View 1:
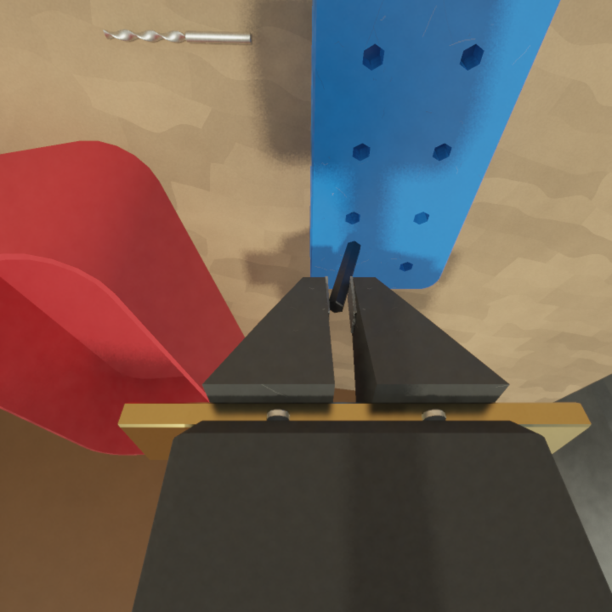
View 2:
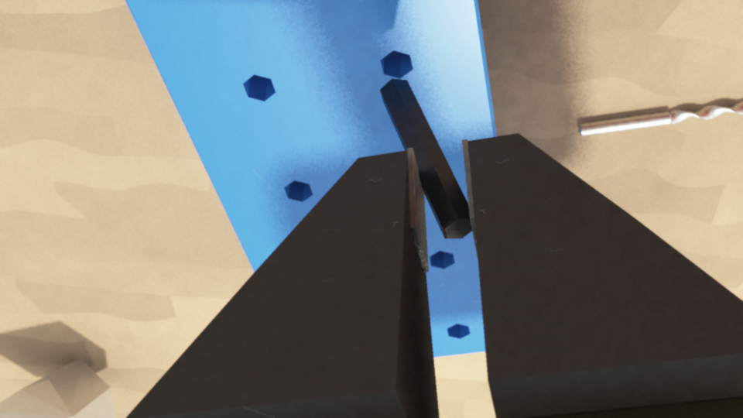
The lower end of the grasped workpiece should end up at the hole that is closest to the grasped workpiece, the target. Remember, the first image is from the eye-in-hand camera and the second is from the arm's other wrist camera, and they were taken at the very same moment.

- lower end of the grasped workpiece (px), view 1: x=354, y=246
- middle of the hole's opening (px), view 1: x=352, y=218
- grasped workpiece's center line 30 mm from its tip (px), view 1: x=337, y=301
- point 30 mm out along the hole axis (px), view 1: x=359, y=275
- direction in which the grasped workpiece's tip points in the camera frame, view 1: [0.27, -0.70, 0.66]
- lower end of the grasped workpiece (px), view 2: x=394, y=89
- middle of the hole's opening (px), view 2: x=396, y=64
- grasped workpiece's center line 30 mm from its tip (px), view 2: x=452, y=213
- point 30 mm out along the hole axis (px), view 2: x=397, y=172
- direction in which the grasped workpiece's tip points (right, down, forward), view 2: [-0.27, -0.71, 0.65]
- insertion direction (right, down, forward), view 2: [0.02, -0.70, 0.71]
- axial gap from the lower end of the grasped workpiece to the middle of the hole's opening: 0.012 m
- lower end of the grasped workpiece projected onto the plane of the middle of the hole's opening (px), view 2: x=394, y=49
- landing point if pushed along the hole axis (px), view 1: x=351, y=224
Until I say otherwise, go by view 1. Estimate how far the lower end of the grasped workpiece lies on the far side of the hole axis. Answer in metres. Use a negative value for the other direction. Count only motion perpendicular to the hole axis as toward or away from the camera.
0.003
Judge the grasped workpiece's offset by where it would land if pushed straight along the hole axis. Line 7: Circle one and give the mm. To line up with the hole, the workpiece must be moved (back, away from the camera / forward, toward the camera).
Forward, toward the camera, 3 mm
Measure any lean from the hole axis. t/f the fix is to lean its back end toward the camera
false
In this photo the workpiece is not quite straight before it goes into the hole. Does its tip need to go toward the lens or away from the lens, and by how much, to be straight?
Toward the lens, 9°
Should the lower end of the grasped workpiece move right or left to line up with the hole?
right
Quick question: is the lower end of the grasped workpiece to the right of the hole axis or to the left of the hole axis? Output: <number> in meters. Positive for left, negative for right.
0.001
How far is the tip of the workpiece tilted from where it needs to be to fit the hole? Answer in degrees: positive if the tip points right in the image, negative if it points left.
+14°
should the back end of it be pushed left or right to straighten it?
right
